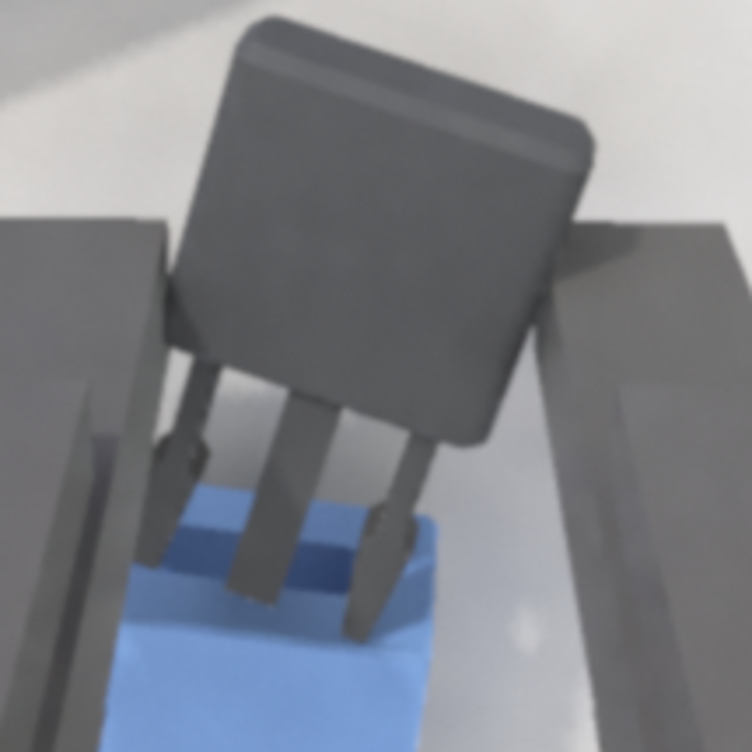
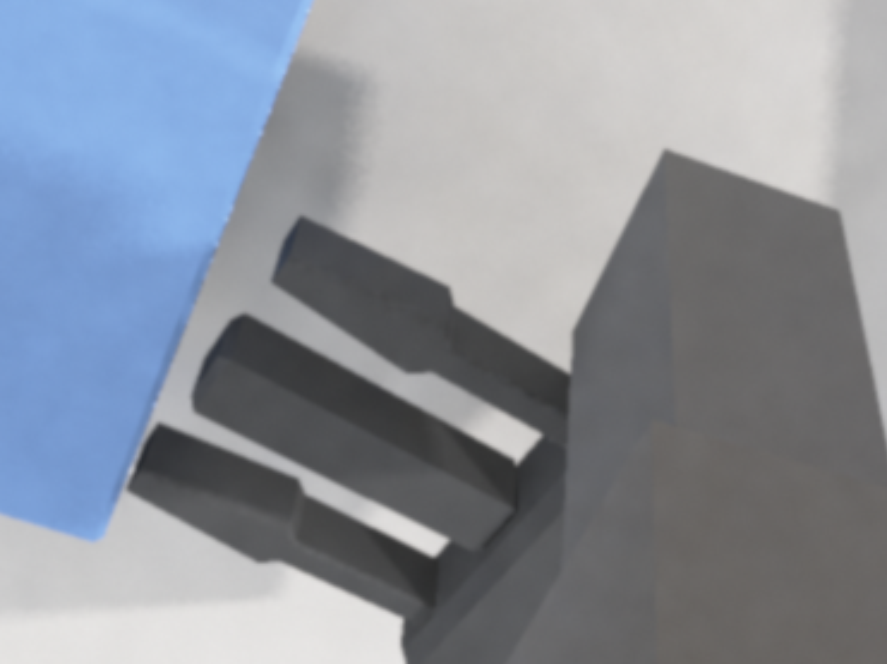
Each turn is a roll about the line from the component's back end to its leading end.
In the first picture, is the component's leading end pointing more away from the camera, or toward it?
away
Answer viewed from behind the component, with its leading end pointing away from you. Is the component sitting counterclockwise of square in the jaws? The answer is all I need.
no
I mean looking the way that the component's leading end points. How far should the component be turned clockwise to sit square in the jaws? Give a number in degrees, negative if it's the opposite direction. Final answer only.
-10.1
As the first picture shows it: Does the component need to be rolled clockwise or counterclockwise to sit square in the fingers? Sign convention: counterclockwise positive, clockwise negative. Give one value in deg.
10.1
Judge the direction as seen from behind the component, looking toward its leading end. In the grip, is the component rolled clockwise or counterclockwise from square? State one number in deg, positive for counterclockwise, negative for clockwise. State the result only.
-10.1
